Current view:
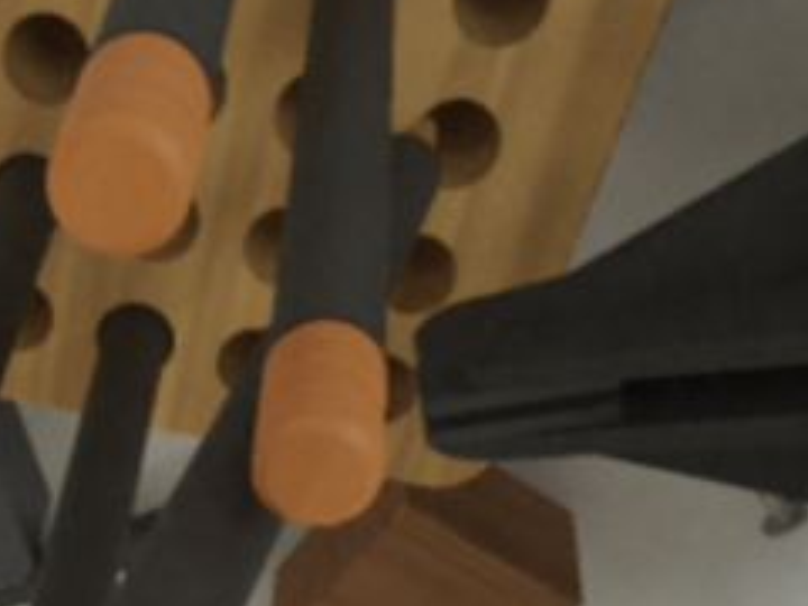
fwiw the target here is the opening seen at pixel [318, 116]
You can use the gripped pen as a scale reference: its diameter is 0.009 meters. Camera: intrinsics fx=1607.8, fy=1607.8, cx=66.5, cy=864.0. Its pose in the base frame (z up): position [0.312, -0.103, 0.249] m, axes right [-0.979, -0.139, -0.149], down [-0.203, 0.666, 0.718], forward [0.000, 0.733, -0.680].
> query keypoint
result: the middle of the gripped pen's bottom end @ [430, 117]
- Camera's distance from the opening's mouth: 21.5 cm
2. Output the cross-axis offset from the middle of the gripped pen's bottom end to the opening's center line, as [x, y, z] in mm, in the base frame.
[12.9, 2.6, 0.0]
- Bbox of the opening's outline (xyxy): [273, 69, 364, 161]
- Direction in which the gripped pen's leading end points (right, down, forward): [0.32, -0.64, 0.69]
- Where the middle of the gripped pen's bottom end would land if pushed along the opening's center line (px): [430, 116]
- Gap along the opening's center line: 0.2 mm
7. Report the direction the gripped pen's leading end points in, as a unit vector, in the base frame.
[-0.19, 0.04, -0.98]
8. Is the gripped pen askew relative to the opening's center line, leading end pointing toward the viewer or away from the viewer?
Away
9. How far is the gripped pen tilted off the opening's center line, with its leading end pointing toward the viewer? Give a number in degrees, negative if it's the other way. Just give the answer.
-5
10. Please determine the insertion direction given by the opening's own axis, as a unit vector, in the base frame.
[0.00, 0.00, -1.00]
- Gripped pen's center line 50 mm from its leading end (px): [345, 282]
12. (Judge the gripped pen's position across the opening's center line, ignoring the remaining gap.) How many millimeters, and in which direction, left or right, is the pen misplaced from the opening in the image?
13.2 mm, right
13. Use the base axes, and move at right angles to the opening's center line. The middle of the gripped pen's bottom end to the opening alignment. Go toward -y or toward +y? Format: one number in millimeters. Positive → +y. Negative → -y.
+2.6
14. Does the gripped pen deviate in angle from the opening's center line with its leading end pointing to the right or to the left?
Right
